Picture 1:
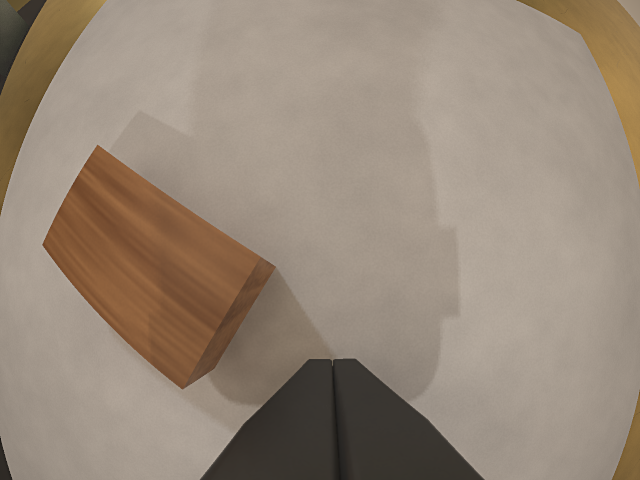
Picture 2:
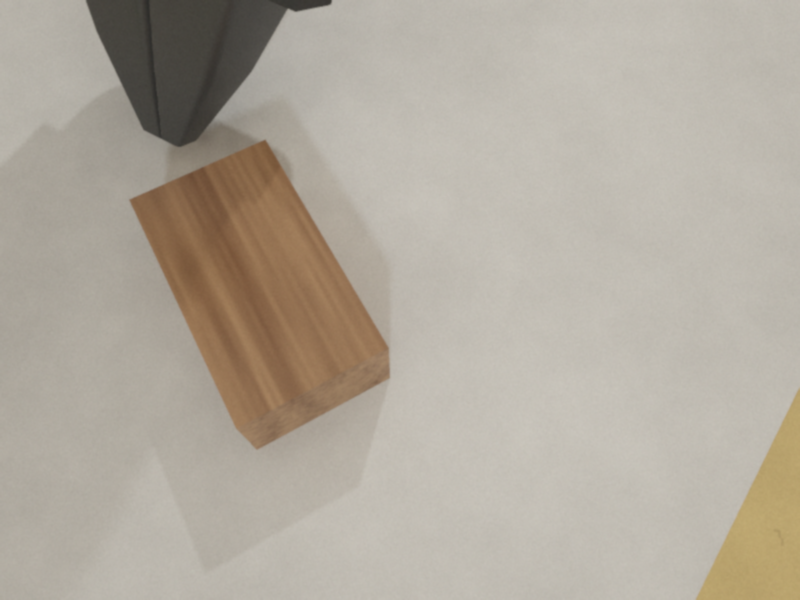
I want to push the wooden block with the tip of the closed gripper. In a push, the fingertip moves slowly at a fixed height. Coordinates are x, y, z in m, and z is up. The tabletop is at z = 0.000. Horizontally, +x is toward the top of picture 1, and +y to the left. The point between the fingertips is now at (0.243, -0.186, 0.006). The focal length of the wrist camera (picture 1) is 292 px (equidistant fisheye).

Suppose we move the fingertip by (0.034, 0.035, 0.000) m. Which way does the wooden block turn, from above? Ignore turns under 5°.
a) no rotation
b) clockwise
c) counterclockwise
c

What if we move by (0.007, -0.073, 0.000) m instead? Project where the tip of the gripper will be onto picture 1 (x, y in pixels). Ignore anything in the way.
(528, 326)

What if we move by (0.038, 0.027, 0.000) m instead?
(248, 245)

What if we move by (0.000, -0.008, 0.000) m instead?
(356, 366)
